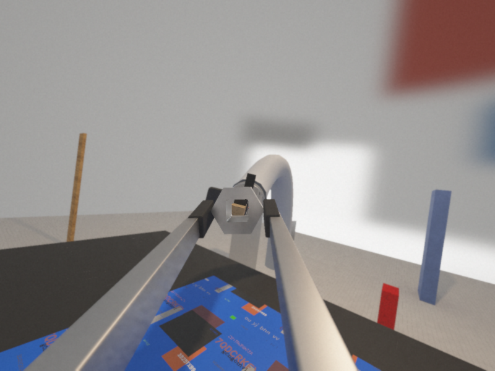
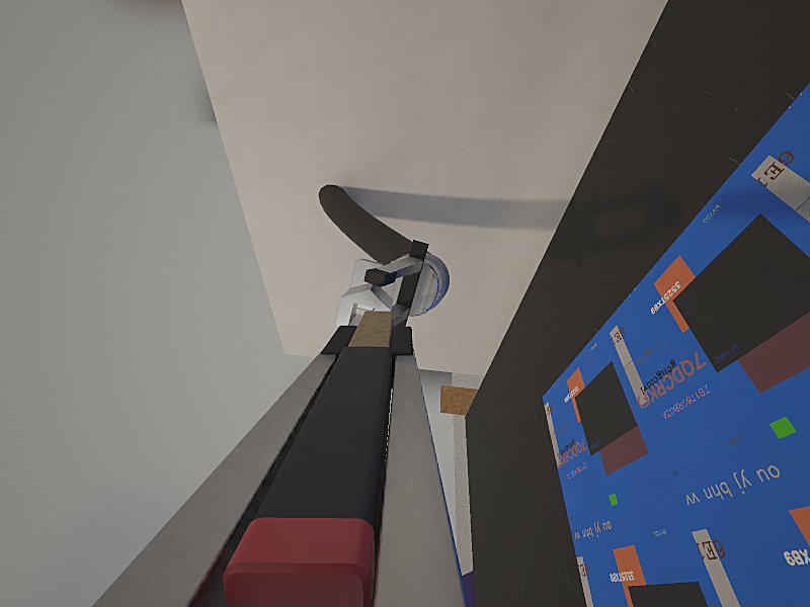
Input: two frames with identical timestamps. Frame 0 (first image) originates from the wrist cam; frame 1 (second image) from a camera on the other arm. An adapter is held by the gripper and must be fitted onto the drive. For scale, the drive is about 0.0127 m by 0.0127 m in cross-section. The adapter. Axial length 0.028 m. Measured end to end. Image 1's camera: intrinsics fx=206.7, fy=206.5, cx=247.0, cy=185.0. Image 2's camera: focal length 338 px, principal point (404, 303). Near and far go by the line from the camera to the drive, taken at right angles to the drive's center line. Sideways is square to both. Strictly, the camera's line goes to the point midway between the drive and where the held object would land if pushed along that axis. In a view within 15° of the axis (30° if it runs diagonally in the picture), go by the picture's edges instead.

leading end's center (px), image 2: (362, 317)
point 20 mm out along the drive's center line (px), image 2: (382, 314)
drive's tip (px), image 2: (379, 325)
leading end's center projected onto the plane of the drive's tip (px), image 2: (354, 334)
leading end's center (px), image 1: (240, 206)

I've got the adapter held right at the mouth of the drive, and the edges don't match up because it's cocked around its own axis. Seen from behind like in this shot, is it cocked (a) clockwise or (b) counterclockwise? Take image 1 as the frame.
b
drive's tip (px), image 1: (235, 213)
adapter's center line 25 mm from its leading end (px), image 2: (368, 307)
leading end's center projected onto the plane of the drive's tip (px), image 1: (243, 202)
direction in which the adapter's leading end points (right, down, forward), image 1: [0.04, 0.00, 1.00]
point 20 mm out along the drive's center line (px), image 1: (232, 217)

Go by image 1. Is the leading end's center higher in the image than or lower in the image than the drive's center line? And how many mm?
higher, 9.4 mm
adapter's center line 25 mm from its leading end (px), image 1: (237, 210)

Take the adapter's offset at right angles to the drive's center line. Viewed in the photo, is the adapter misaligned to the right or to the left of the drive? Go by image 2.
Left

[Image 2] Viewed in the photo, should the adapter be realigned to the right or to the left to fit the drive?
Right
